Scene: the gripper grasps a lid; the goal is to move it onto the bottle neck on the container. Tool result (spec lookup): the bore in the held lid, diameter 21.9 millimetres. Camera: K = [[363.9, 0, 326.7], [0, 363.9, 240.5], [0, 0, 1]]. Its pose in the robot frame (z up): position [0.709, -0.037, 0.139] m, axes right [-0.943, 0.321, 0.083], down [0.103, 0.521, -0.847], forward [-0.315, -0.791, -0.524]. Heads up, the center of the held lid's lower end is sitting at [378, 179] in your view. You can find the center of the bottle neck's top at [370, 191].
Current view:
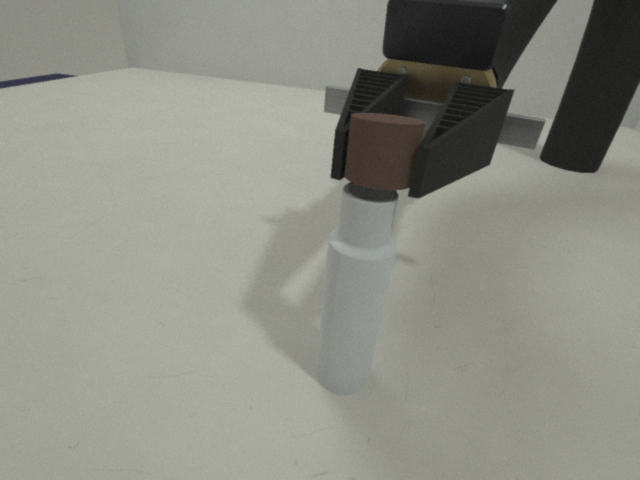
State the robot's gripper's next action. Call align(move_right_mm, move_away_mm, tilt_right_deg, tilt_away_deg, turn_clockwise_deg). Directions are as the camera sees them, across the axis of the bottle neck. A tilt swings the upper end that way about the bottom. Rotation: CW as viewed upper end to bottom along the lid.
align(-2.2, -1.4, 1, -6, 0)
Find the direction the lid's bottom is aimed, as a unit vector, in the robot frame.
[0.03, 0.10, -0.99]
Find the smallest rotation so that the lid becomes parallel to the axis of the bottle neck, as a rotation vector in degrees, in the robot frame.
[-6, 2, 0]
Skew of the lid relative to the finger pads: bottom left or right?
right
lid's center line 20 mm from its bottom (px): [387, 122]
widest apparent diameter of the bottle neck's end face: 54 px
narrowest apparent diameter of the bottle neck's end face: 21 px
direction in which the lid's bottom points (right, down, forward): [-0.08, 0.90, 0.43]
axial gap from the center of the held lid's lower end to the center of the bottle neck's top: 4.3 mm
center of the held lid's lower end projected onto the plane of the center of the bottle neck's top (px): [376, 190]
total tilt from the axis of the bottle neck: 6°
